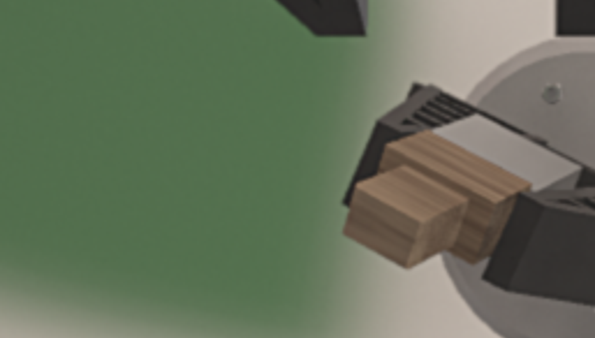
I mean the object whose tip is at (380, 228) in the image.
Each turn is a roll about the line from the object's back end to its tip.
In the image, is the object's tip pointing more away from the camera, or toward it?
toward
